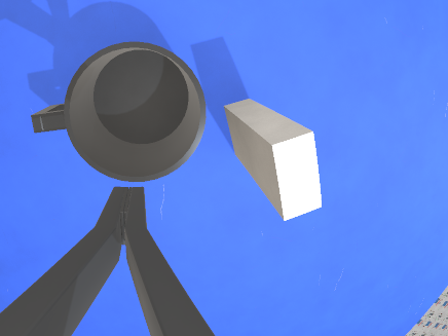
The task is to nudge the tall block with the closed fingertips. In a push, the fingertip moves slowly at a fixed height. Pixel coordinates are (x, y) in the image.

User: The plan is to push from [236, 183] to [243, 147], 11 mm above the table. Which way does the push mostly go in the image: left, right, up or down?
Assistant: up

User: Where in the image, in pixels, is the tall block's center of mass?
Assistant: [264, 146]

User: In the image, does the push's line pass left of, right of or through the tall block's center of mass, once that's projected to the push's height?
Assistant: Through it

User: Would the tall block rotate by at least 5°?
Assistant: No.
